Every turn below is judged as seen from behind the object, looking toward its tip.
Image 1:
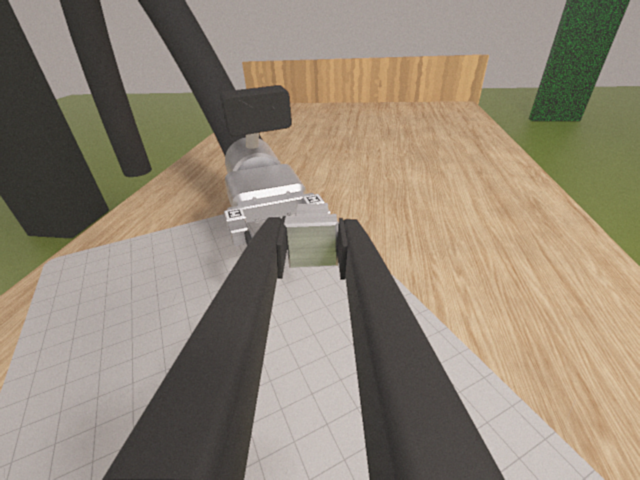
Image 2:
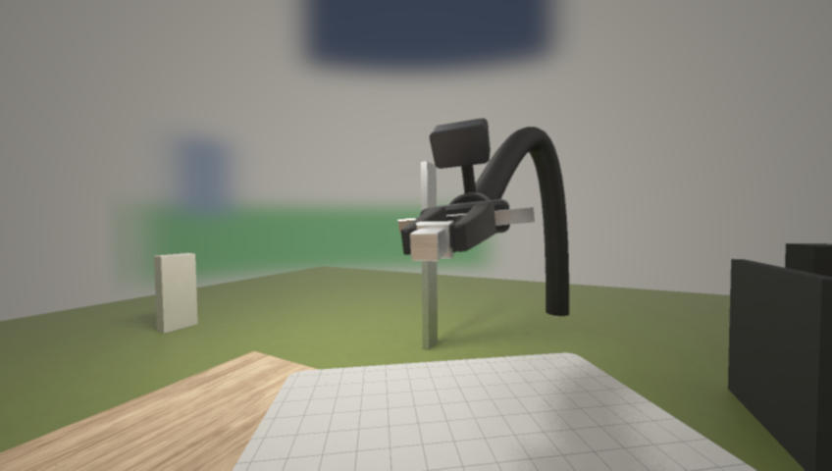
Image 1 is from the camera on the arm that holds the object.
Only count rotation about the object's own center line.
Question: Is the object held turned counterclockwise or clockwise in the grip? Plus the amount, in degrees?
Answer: 4 deg counterclockwise
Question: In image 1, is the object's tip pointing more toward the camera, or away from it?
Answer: Away
